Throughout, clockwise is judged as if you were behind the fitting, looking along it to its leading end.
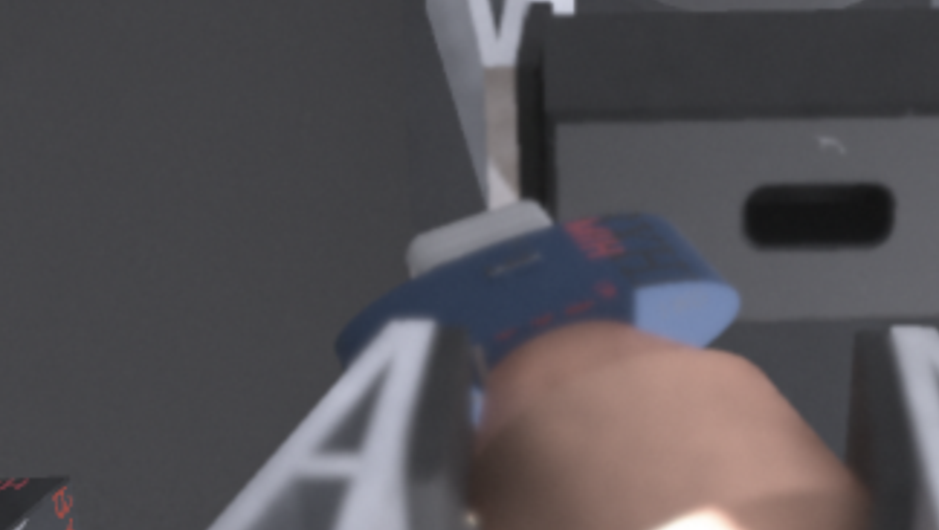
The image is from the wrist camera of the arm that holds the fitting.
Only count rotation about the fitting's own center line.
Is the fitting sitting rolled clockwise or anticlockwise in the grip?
anticlockwise
